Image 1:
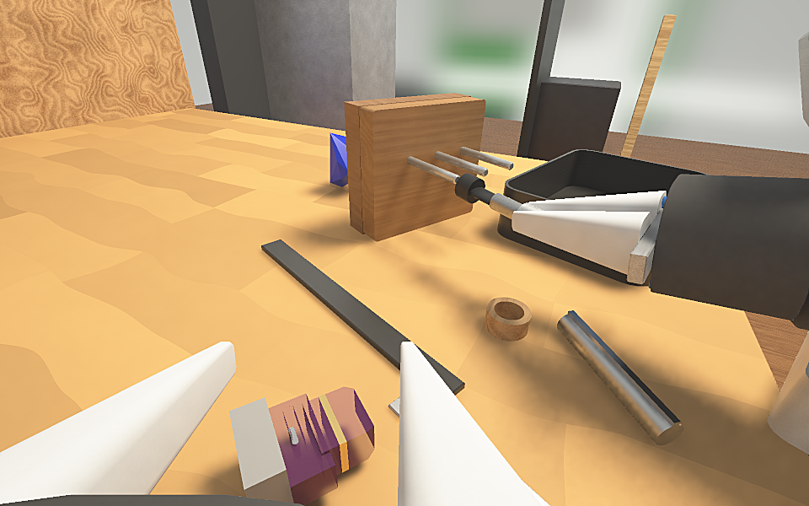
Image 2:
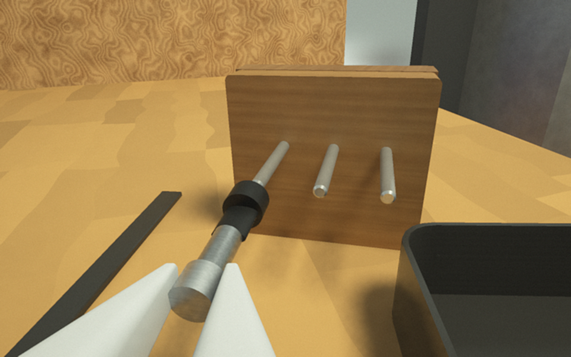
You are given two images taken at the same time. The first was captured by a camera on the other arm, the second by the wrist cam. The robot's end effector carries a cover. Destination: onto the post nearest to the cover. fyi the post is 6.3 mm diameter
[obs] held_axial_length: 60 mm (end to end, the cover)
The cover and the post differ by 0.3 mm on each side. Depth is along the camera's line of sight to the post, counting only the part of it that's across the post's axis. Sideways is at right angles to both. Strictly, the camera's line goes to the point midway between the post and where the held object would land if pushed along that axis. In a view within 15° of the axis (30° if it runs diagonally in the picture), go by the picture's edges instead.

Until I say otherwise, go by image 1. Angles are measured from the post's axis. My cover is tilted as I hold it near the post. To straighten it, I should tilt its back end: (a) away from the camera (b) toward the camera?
b

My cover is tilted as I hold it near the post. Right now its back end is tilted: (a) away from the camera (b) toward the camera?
a

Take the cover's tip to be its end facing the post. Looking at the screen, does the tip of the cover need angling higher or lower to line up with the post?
Lower

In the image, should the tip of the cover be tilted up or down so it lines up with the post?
down

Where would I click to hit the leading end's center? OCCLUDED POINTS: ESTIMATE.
(463, 185)

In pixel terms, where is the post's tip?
(457, 179)

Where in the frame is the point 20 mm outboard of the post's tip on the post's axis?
(478, 188)

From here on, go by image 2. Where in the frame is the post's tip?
(256, 187)

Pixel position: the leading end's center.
(250, 197)

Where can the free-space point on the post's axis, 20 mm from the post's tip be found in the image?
(241, 209)

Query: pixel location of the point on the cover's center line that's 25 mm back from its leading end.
(231, 232)

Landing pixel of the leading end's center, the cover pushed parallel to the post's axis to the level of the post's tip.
(255, 189)

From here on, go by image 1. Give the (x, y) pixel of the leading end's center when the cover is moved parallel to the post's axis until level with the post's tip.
(456, 182)

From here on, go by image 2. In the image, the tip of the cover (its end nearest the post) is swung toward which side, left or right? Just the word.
left
